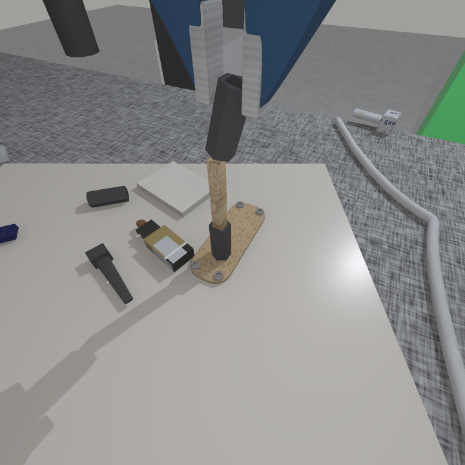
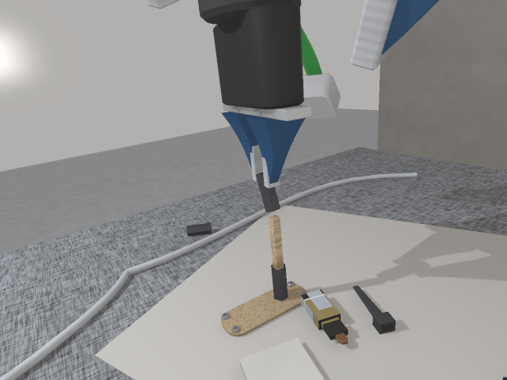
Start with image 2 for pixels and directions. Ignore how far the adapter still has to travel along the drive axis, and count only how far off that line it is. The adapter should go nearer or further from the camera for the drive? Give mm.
Nearer, 3 mm.
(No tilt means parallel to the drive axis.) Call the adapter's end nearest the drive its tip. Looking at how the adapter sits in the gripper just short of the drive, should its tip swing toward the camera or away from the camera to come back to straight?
Its tip should swing 10° away from the camera.
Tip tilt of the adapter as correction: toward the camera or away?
As correction, the tip should be tilted 10° away from the camera.
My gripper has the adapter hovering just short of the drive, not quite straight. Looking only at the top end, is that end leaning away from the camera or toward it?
Away from the camera.
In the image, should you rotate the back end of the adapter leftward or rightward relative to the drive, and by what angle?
Rightward, 10°
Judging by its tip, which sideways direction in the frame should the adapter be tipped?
Left
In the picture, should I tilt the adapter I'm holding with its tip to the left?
Yes
